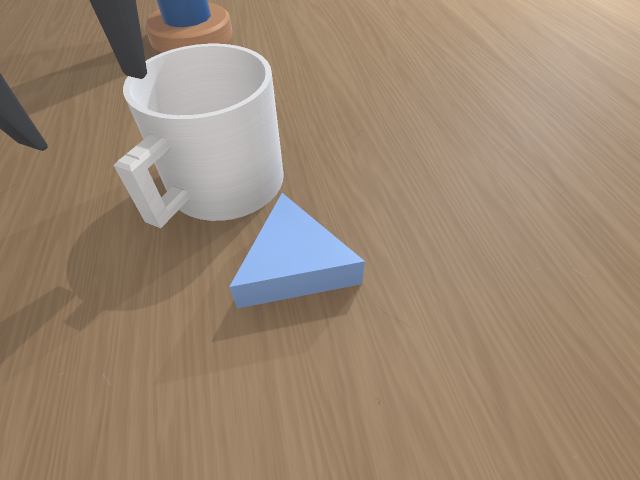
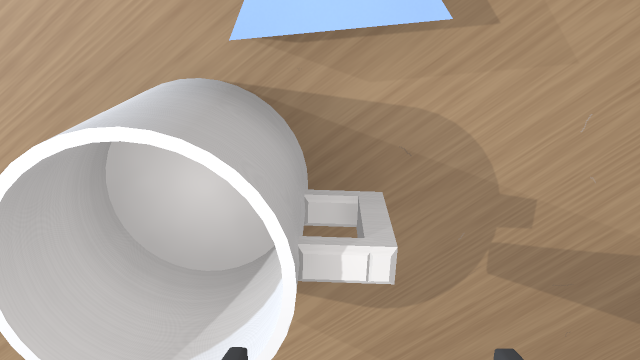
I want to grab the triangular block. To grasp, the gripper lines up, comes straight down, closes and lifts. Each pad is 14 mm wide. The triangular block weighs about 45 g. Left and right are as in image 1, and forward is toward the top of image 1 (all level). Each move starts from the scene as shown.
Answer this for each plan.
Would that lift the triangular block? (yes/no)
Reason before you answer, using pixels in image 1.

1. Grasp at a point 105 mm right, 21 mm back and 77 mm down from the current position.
Open fingertips: (294, 281) and (335, 207)
Their height above the table: 12 mm
Way in: a finger hits the triangular block at (283, 268).
Answer: no

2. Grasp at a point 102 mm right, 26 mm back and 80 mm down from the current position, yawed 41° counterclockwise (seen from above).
Open fingertips: (297, 216) and (327, 294)
Their height above the table: 9 mm
Way in: a finger hits the triangular block at (287, 200).
Answer: no
